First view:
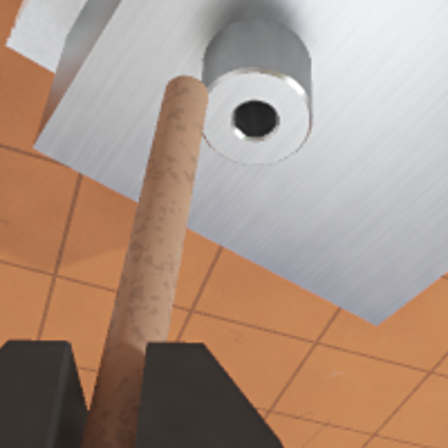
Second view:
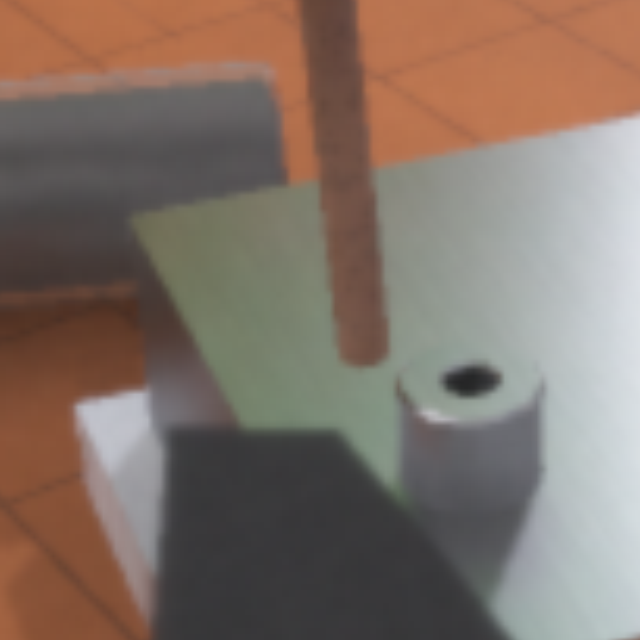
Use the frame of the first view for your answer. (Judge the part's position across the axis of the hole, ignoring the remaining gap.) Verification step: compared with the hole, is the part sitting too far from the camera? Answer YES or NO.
NO
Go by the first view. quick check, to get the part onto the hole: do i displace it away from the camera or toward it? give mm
away from the camera, 5.4 mm
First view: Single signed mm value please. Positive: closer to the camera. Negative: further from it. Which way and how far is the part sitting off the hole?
5.4
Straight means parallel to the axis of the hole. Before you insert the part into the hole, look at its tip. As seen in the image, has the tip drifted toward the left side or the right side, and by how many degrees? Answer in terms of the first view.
The right side, 2 degrees
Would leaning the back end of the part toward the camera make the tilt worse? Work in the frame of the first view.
Yes
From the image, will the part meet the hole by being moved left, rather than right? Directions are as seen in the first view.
No
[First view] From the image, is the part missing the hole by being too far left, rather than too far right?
Yes
